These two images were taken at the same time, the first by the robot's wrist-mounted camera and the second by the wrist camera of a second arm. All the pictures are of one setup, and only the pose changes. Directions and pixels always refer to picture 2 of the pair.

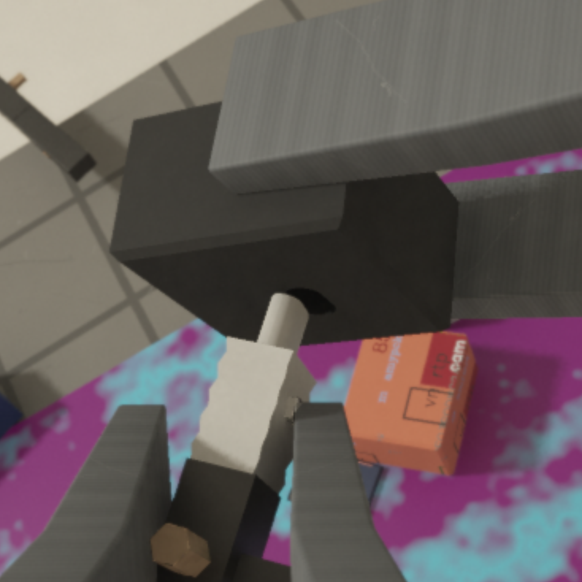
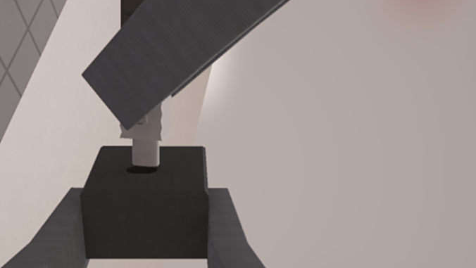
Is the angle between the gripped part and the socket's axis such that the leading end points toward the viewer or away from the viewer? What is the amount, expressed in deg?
11° toward

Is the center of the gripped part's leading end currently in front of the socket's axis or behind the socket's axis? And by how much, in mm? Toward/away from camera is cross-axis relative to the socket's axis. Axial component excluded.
1.7 mm behind

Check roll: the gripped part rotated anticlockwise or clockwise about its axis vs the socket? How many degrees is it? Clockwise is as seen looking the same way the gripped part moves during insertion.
14° clockwise

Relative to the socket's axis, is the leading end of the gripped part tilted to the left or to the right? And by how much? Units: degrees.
2° left

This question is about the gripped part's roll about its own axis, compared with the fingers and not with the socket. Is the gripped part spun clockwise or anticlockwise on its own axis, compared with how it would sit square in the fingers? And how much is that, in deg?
14° anticlockwise
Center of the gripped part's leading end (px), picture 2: [145, 164]
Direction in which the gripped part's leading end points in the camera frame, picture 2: [-0.03, 0.97, 0.22]

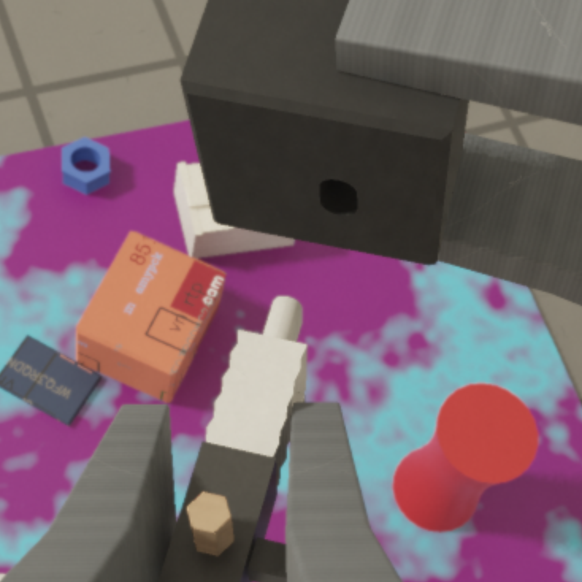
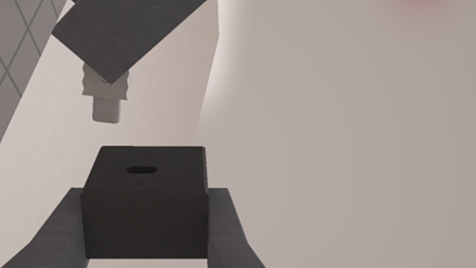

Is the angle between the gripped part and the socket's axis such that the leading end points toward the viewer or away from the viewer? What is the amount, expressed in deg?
1° away

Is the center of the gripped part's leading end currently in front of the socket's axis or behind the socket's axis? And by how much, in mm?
4.3 mm behind

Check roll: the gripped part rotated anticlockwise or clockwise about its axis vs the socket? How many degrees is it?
2° clockwise

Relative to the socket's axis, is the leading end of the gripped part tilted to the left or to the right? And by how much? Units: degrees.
6° left

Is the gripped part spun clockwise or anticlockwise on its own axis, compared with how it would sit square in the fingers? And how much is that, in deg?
2° clockwise
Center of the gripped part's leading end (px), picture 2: [106, 120]
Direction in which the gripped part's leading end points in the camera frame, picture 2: [-0.12, 0.90, 0.41]

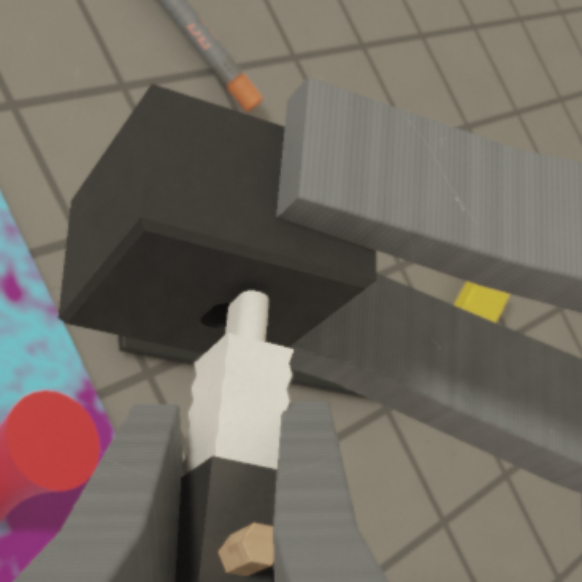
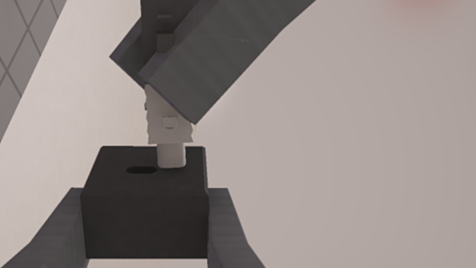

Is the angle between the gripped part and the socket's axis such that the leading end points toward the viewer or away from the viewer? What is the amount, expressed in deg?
3° toward

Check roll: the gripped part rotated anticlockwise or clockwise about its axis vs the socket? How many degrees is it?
3° anticlockwise

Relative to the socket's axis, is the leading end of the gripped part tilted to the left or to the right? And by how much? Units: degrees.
2° right

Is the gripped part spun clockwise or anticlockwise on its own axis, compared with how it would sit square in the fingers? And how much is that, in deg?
26° clockwise
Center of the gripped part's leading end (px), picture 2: [171, 165]
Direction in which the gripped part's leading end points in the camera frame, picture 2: [0.03, 0.93, 0.37]

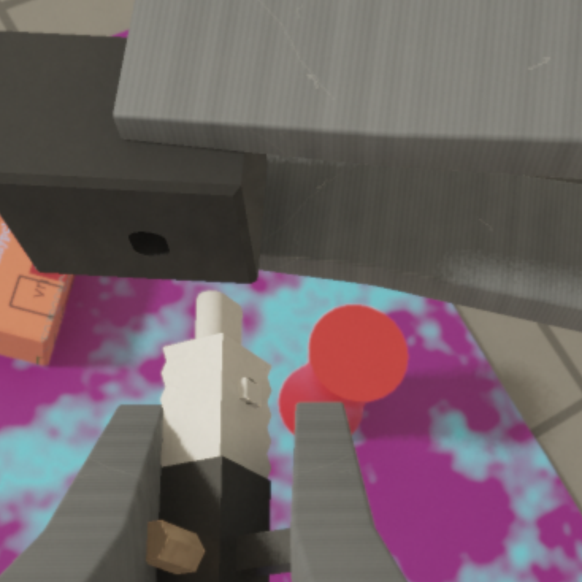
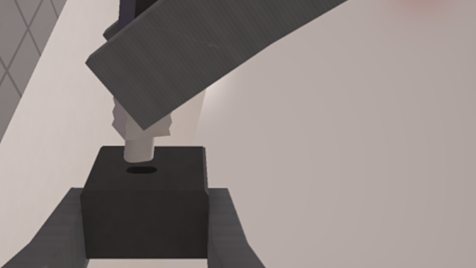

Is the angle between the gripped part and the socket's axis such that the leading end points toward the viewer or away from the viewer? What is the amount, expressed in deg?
5° away

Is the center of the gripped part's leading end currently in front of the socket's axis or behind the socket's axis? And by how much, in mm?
8.1 mm in front

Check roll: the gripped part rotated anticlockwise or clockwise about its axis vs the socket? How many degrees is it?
28° anticlockwise

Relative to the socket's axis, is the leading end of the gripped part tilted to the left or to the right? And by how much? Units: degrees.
6° left

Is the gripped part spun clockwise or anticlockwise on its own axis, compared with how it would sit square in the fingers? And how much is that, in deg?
28° anticlockwise
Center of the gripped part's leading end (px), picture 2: [138, 158]
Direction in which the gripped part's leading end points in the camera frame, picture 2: [-0.12, 0.87, 0.48]

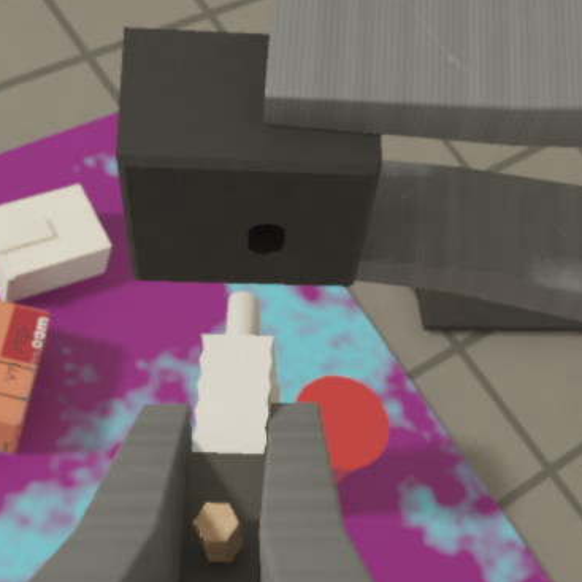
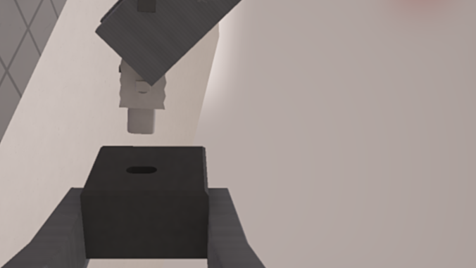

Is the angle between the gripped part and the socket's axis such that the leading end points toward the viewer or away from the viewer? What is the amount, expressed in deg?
3° toward

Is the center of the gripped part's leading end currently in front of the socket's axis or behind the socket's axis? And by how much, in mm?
2.2 mm behind

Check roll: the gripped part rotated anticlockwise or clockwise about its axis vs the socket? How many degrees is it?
5° anticlockwise

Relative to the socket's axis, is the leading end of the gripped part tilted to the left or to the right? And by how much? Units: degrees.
4° left

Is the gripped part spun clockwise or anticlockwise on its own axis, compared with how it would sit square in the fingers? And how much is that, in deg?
0°
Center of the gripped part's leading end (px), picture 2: [140, 132]
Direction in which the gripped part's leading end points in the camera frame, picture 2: [-0.07, 0.93, 0.36]

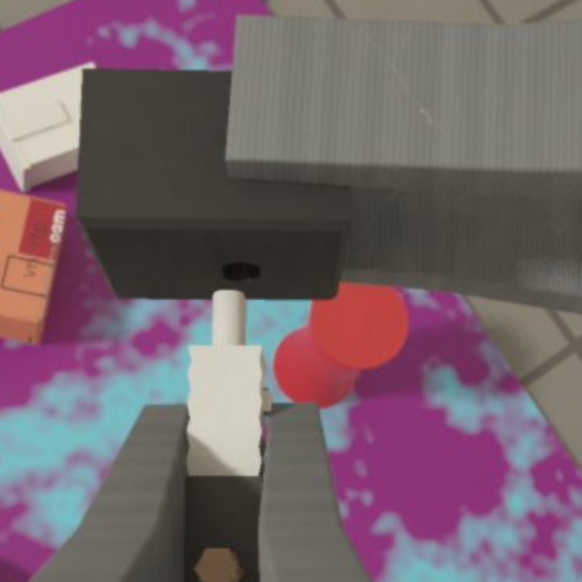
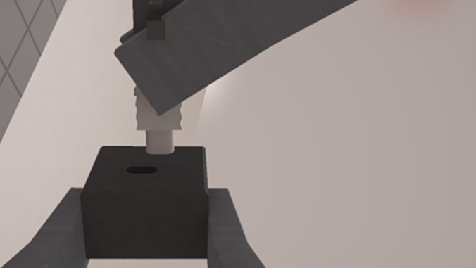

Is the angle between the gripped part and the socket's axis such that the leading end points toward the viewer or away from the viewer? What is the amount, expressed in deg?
0°

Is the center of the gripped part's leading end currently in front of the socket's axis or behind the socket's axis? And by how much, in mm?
0.7 mm behind

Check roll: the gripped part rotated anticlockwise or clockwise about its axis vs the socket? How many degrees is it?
2° anticlockwise

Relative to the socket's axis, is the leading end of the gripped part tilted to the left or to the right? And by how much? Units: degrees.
0°

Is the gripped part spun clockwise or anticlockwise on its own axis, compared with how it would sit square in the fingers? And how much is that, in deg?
0°
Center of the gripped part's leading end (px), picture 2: [160, 151]
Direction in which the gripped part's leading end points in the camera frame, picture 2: [0.00, 0.91, 0.41]
